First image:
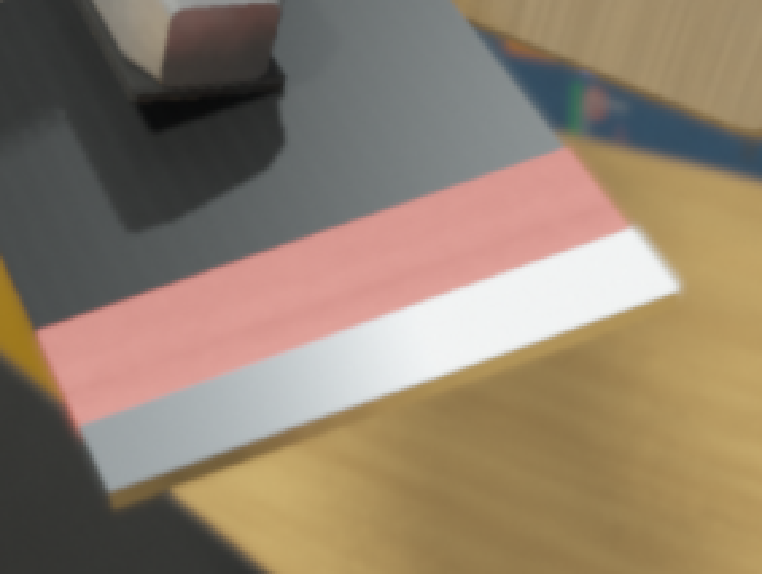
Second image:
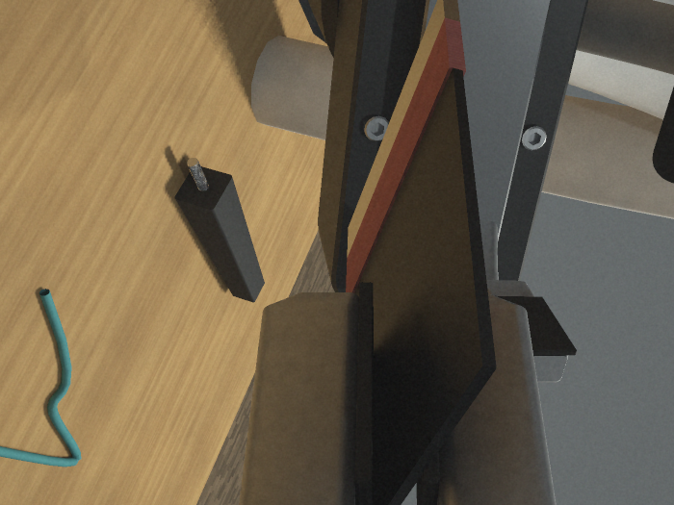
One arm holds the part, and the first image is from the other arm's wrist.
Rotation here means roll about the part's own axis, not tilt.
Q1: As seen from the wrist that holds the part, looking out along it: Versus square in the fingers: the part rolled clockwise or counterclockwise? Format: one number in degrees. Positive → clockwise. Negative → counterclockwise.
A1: 17
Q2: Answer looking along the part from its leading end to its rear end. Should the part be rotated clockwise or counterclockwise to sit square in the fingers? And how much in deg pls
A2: Clockwise, 17 degrees
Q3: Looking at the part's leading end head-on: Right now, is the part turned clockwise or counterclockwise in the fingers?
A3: Counterclockwise
